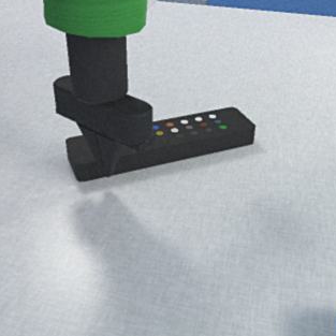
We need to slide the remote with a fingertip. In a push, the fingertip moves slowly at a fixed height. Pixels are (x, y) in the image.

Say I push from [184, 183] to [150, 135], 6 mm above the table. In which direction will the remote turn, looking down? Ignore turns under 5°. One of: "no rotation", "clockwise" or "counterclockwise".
clockwise
